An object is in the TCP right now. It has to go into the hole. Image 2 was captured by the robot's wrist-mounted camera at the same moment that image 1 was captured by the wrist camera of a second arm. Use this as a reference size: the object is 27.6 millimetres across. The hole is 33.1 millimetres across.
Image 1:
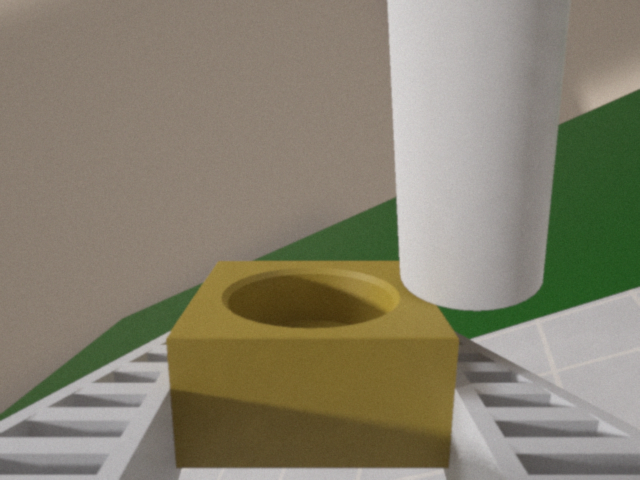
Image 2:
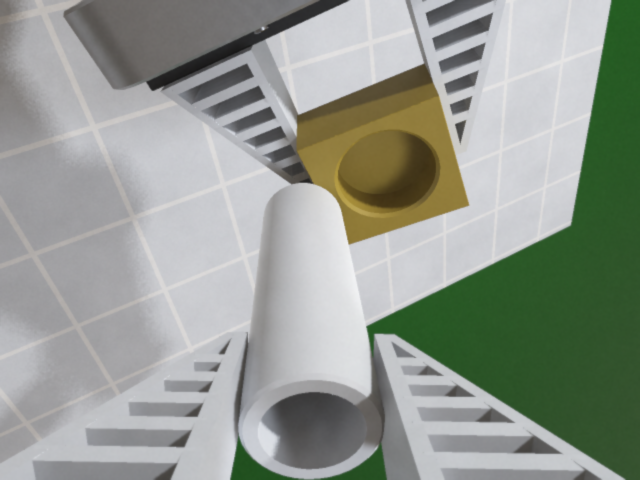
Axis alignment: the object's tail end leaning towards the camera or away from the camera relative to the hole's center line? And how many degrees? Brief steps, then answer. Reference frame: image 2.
If it were straight, the object would be seen about 39° from end-on
It's seen about 25° from end-on
Its tail end leans 39 - 25 = 14° towards the camera, so its tip points away from the camera
Answer: Towards, 14°
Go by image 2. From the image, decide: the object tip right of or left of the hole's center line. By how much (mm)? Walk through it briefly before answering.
Tip at [302, 220], hole at [387, 176]
Gap along the axis ≈ 3.5 mm
Pushed straight in, it lands at [302, 213]
Its miss has a component of 87.6 px left
Scale that way ≈ 2.9 px/mm
Offset = 87.6 / 2.9 = 30.2 mm
Answer: Left, 30.2 mm
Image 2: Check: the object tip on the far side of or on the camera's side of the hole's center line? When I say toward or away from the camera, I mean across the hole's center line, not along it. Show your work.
Image 2: tip at [302, 220], hole at [387, 176]
Image 1: tip at [468, 271], hole at [310, 292]
Let g be the gap along the axis, d the offset away from image 2's camera, and s the offset to the right in image 2
s ≈ -30.2 mm
In image 2 it looks 7.8 mm out along the axis: 0.58 g + 0.81 d + 0.13 s = 7.8
In image 1 it looks 4.2 mm out along the axis: 0.94 g + 0.32 d + 0.1 s = 4.2
Solving: g = 3.6 mm, d = 11.9 mm
Answer: Far side
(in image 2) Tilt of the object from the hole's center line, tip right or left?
Left
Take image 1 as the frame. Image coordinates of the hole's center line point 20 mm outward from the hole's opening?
[310, 193]
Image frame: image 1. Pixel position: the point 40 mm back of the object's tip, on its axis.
[473, 66]
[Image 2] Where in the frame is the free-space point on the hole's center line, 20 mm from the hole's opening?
[395, 213]
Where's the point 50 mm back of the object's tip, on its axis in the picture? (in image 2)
[306, 300]
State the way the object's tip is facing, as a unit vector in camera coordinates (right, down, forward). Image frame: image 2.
[-0.04, -0.47, 0.88]
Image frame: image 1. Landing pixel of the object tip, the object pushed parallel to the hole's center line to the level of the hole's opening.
[467, 288]
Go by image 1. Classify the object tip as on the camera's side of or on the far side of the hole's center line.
Far side
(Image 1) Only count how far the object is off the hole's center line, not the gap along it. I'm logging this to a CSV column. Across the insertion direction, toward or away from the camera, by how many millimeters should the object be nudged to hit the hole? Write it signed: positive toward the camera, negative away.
8.1
